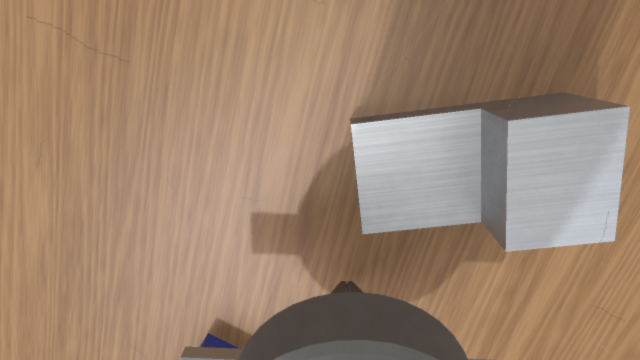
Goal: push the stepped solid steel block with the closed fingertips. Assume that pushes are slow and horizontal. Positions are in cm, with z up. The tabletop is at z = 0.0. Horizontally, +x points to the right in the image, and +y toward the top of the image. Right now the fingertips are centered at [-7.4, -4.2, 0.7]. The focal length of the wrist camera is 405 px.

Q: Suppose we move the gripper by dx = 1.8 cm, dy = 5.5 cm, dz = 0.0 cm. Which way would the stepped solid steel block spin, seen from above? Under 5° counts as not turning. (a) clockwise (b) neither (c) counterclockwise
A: a

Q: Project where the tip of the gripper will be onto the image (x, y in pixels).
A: [392, 177]

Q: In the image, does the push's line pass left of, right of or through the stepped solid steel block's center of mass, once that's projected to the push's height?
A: Left of it

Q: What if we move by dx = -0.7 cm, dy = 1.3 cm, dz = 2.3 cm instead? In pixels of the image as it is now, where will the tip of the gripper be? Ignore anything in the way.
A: [330, 294]
